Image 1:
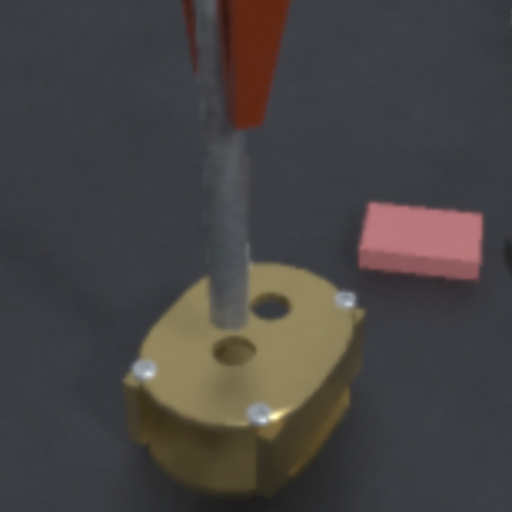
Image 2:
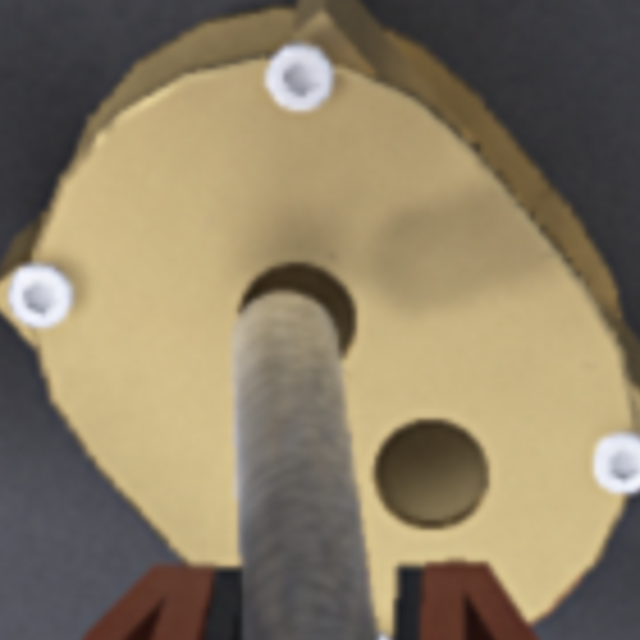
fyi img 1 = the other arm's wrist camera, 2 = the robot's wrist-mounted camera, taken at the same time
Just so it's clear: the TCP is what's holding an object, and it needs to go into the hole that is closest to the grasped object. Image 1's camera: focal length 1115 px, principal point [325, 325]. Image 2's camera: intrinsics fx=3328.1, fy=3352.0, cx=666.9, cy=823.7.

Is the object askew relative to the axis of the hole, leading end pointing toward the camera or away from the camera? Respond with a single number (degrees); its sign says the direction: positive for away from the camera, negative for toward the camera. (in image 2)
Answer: -1
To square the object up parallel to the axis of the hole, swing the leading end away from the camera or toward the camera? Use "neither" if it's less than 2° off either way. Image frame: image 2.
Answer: neither
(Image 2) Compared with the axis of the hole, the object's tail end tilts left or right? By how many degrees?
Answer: right, 5°
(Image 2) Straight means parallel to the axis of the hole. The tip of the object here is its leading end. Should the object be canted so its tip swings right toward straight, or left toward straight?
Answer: Right
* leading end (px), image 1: [229, 319]
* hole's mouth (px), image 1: [233, 350]
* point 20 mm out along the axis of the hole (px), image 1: [231, 262]
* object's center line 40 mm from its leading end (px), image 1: [222, 107]
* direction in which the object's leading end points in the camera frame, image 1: [-0.02, 0.80, 0.60]
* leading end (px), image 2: [284, 345]
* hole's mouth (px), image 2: [297, 321]
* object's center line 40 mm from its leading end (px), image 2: [304, 576]
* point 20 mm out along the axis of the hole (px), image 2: [281, 411]
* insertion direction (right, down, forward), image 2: [-0.05, -0.41, 0.91]
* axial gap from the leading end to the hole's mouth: 8.0 mm
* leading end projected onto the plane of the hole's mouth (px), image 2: [290, 310]
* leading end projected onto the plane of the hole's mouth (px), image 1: [230, 353]
